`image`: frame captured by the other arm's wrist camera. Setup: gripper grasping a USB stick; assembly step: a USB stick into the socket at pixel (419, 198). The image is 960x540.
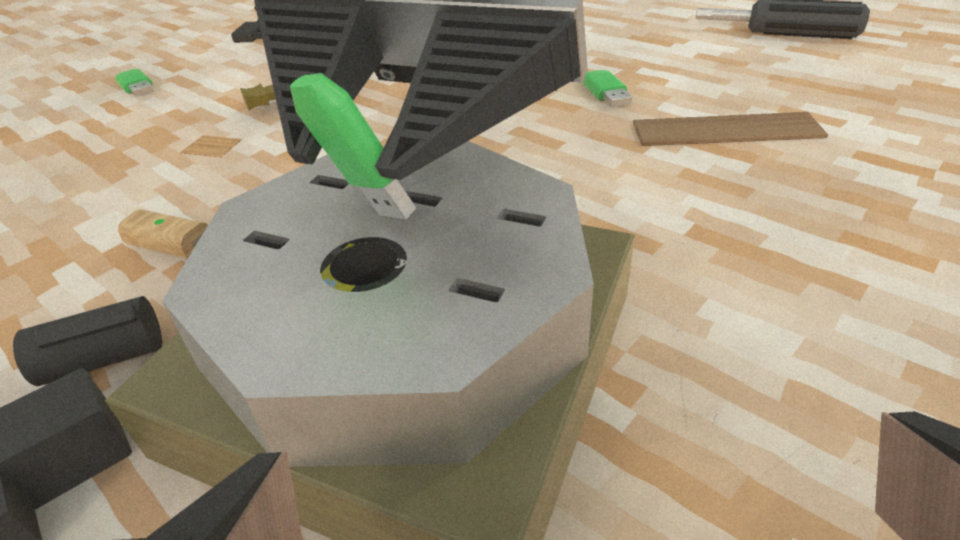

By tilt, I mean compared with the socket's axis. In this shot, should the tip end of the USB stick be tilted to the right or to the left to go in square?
It should be tilted to the left.
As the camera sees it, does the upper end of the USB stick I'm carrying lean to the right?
No
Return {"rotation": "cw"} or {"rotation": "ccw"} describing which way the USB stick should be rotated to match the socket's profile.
{"rotation": "ccw"}
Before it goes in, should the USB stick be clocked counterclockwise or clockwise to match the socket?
counterclockwise
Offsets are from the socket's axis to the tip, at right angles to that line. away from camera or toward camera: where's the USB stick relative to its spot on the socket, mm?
toward camera, 11 mm
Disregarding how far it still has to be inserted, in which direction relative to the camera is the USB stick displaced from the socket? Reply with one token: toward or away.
toward
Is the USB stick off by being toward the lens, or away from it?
Toward the lens, 11 mm.
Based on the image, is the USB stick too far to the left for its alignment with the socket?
Yes
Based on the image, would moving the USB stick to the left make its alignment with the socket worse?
Yes
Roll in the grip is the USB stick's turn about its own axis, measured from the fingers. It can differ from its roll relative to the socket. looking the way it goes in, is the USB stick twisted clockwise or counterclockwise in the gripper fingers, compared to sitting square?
clockwise
